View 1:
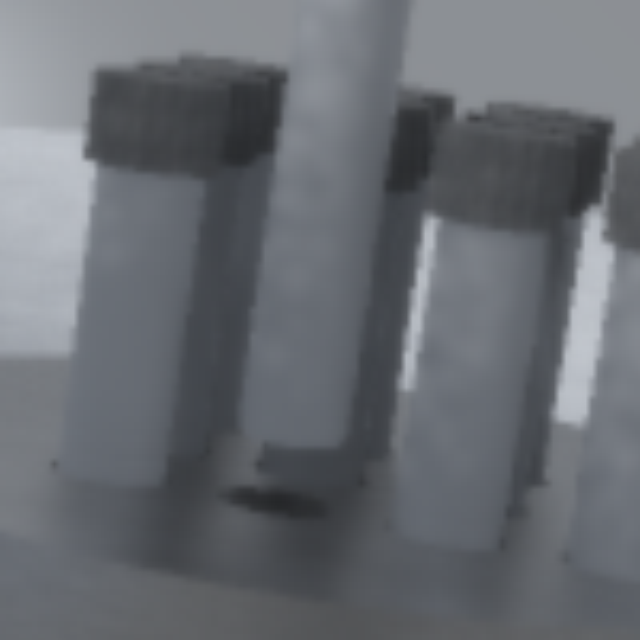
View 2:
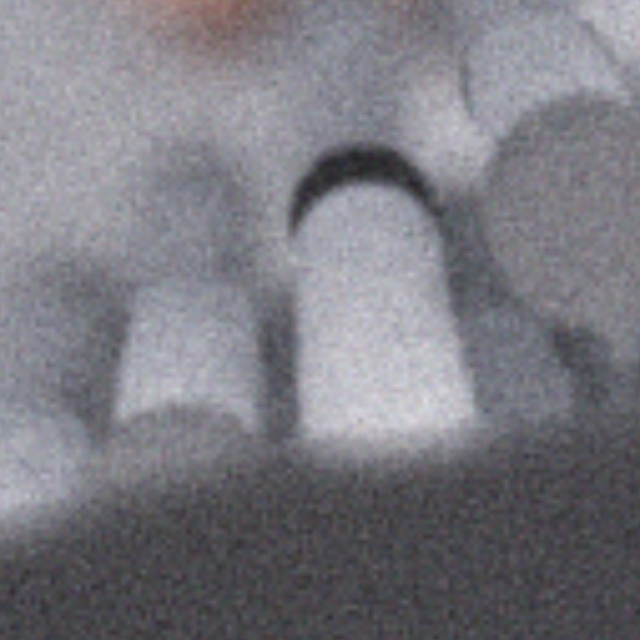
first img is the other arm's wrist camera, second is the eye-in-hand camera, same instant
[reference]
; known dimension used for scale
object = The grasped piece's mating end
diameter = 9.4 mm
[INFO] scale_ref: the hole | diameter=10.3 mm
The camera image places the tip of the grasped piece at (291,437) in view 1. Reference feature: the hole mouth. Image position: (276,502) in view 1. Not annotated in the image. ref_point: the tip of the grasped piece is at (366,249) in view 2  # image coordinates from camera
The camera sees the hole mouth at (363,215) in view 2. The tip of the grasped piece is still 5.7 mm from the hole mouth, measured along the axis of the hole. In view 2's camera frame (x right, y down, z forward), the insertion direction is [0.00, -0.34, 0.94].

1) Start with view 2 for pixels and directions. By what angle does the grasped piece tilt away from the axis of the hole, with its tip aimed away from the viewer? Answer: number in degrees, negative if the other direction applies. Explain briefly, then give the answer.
If it were straight, the grasped piece would be seen about 17° from end-on
It's seen about 17° from end-on
Its tail end leans 17 - 17 = 0°
=> 0
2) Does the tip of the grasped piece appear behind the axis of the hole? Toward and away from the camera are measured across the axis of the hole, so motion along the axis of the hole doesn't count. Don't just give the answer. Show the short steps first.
View 2: tip at (366,249), hole at (363,215)
View 1: tip at (291,437), hole at (276,502)
Let g be the gap along the axis, d the offset away from view 2's camera, and s the offset to the right in view 2
s ≈ 0.0 mm
In view 2 it looks 2.2 mm out along the axis: 0.28 g + 0.96 d = 2.2
In view 1 it looks 5.7 mm out along the axis: 0.98 g + 0.16 d + 0.14 s = 5.7
Solving: g = 5.7 mm, d = 0.6 mm
=> Yes
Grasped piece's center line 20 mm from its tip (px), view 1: (325,206)
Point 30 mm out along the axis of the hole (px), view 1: (326,155)
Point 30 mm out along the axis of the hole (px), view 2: (380,362)
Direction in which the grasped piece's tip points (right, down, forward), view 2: [0.00, -0.34, 0.94]
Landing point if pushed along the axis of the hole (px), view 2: (363,225)
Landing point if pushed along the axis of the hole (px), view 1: (282,502)
